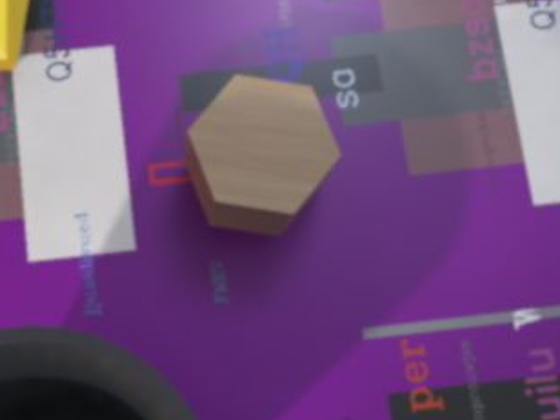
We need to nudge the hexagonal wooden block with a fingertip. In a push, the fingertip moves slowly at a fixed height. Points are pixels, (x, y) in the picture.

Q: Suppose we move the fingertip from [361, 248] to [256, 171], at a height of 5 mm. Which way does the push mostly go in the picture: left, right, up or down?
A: left

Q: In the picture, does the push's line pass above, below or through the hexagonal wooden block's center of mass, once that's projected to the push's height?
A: Through it

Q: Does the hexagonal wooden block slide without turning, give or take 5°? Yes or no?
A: Yes
